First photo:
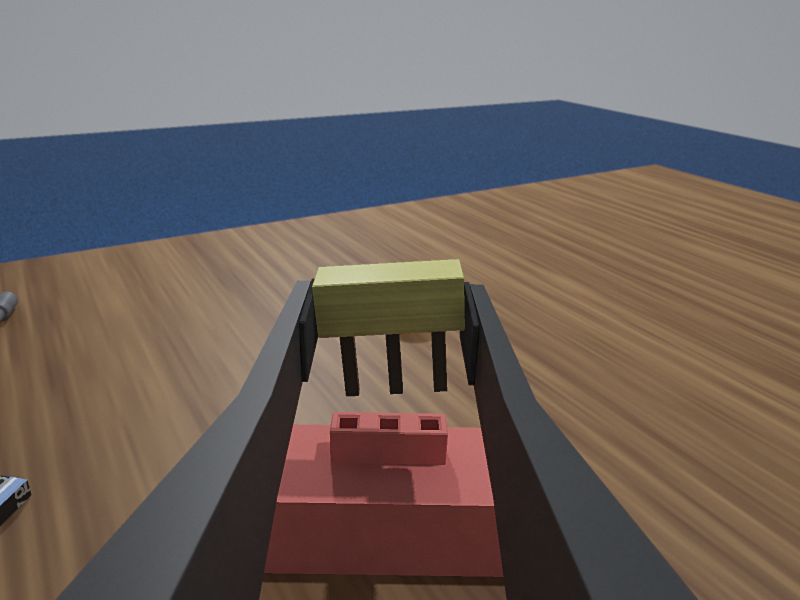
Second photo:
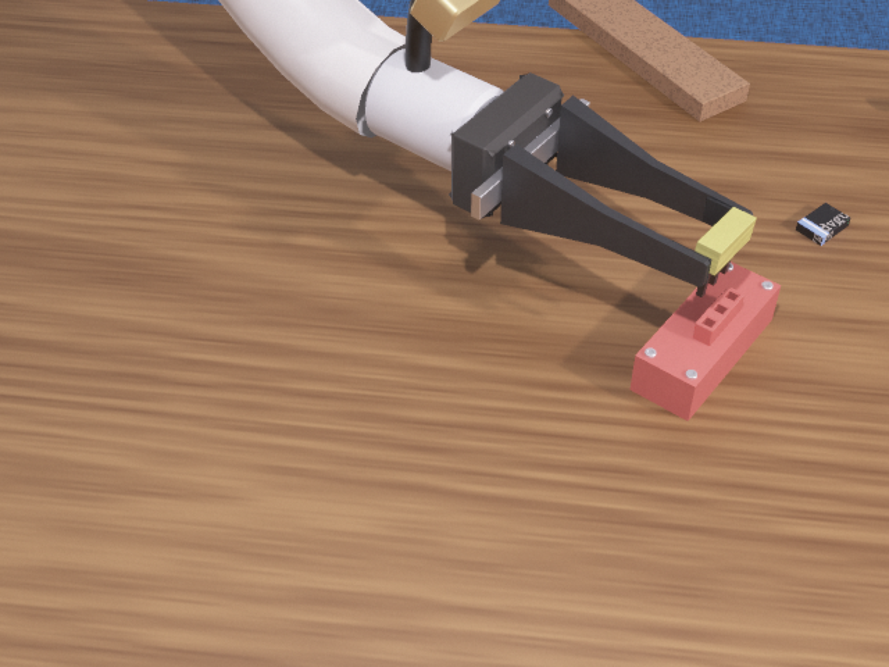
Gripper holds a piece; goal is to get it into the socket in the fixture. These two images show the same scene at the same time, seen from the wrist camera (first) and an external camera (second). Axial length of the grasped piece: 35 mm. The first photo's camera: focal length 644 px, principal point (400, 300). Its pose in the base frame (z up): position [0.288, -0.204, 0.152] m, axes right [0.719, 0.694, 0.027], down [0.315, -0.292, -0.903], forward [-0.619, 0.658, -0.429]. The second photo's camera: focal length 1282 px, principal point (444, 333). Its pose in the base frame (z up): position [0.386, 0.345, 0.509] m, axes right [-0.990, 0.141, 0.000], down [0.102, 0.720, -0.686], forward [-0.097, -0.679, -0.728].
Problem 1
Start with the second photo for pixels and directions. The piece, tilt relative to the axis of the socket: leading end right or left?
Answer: Left
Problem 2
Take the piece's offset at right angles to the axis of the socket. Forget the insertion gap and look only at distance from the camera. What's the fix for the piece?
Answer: Move it toward the camera.
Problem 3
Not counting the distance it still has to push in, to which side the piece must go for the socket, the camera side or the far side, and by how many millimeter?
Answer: To the camera side, 0.8 mm.
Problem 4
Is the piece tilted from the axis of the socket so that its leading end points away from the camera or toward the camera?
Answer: Toward
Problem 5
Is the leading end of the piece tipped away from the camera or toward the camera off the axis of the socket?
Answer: Toward
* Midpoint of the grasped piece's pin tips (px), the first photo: (396, 390)
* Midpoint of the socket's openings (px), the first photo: (389, 422)
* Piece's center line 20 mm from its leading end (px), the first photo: (391, 324)
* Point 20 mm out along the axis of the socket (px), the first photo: (390, 363)
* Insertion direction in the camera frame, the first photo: [-0.03, 0.90, 0.43]
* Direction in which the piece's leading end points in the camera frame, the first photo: [0.06, 0.91, 0.40]
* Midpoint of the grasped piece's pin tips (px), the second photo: (711, 282)
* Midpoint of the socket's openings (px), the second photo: (720, 308)
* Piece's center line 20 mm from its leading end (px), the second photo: (720, 252)
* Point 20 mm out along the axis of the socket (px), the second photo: (726, 280)
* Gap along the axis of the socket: 15.6 mm
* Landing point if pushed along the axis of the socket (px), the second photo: (707, 304)
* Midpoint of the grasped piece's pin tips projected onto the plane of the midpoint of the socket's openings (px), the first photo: (395, 436)
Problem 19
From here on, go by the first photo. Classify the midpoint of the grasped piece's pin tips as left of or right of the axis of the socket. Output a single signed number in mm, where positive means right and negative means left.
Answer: 1.9
